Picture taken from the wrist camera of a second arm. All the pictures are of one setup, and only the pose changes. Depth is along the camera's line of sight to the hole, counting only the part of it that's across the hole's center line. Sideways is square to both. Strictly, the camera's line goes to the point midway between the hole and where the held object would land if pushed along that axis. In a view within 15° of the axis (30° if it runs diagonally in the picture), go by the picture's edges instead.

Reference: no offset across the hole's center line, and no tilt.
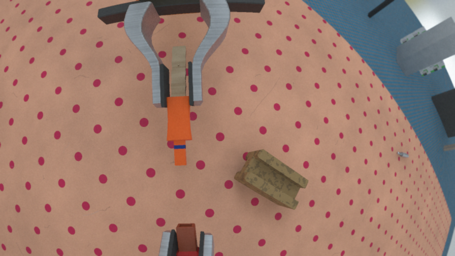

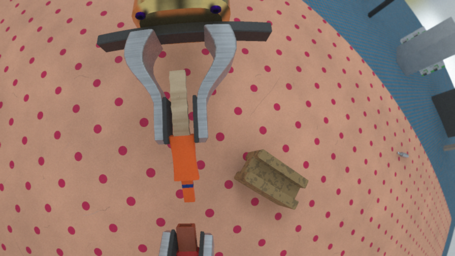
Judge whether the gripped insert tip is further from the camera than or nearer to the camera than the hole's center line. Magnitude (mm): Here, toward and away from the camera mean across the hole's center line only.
Further, 3 mm
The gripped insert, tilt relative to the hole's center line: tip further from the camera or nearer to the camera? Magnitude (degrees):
Further, 14°
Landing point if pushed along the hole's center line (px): [192, 223]
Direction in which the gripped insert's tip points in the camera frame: [0.07, 0.99, 0.12]
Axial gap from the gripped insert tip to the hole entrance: 11 mm

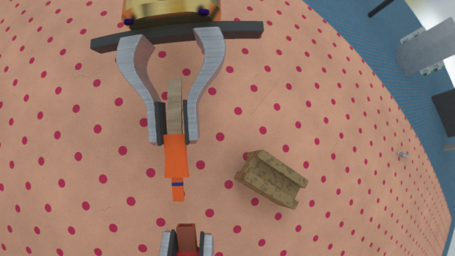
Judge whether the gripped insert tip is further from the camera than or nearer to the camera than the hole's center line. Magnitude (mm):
Further, 3 mm
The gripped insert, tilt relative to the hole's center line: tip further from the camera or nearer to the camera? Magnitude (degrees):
0°
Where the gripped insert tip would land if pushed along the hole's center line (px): [181, 223]
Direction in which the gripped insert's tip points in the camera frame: [0.06, 0.99, -0.14]
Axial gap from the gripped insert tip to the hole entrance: 12 mm

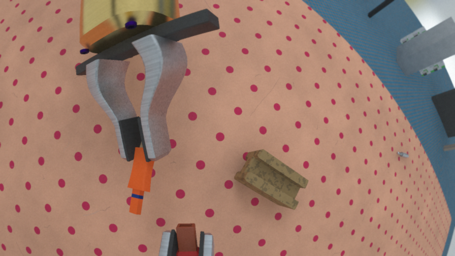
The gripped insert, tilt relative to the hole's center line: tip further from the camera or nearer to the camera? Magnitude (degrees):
Nearer, 9°
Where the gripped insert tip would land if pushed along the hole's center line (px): [136, 226]
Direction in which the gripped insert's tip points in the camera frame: [-0.11, 0.93, -0.36]
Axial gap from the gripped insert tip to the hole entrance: 7 mm

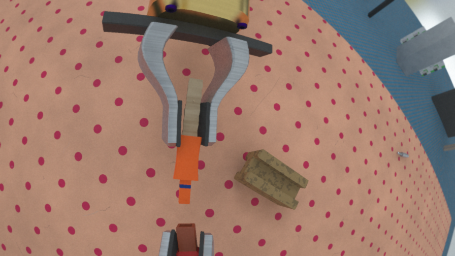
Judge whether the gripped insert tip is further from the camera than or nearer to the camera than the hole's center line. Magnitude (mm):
Further, 2 mm
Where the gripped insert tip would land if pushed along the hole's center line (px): [185, 224]
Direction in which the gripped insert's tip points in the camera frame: [-0.08, 0.99, -0.15]
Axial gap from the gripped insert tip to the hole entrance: 11 mm

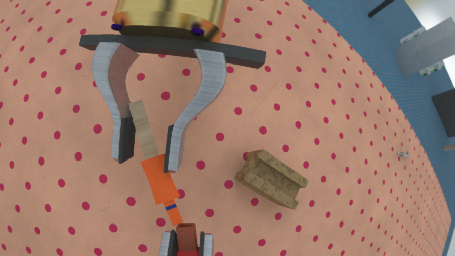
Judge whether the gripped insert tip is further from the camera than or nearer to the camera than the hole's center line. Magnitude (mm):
Nearer, 3 mm
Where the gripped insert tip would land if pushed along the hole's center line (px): [178, 227]
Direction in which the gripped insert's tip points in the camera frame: [0.37, 0.92, -0.13]
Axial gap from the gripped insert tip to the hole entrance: 2 mm

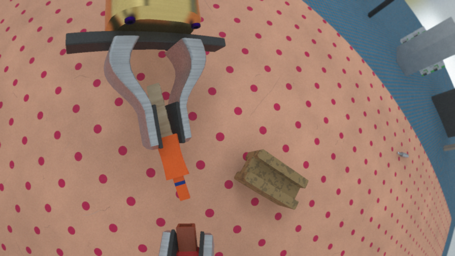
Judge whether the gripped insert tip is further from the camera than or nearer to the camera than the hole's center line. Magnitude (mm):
Further, 6 mm
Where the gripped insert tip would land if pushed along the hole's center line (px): [187, 221]
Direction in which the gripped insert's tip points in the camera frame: [0.30, 0.95, -0.10]
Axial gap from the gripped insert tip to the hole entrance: 12 mm

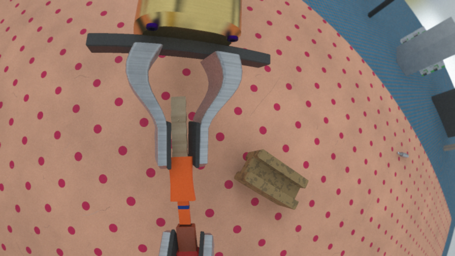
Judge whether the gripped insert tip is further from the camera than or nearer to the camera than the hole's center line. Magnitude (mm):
0 mm
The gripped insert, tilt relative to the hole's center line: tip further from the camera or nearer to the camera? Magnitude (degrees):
0°
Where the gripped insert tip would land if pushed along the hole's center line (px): [185, 225]
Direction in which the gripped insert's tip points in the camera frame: [0.06, 0.99, -0.14]
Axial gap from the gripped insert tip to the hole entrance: 1 mm
